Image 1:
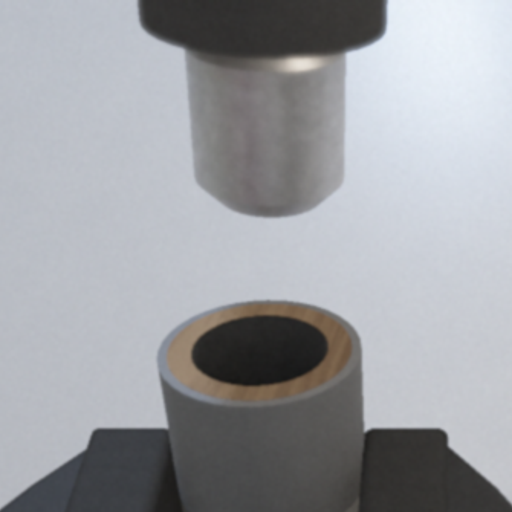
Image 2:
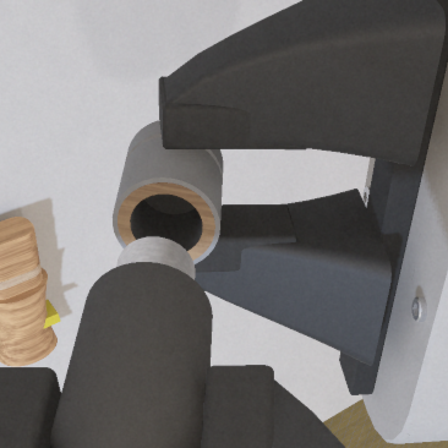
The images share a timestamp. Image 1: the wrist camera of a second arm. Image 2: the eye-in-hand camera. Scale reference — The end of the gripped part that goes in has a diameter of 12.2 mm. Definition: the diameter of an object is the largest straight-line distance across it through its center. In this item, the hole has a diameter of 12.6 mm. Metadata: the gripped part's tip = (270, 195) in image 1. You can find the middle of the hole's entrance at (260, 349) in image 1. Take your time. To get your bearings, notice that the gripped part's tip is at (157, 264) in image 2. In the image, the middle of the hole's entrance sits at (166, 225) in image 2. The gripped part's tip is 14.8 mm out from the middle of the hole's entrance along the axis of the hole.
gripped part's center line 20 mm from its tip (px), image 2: (145, 340)
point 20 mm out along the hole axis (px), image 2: (156, 294)
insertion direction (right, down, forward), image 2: [-0.04, -0.65, 0.76]
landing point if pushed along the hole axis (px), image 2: (164, 215)
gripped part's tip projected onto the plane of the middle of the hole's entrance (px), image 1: (283, 347)
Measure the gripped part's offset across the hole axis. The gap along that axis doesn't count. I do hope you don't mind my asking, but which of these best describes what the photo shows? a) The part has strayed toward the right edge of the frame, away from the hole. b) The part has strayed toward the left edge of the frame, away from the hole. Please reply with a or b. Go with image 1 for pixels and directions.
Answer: a
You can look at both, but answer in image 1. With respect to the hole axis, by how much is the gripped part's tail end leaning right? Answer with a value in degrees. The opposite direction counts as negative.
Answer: 3
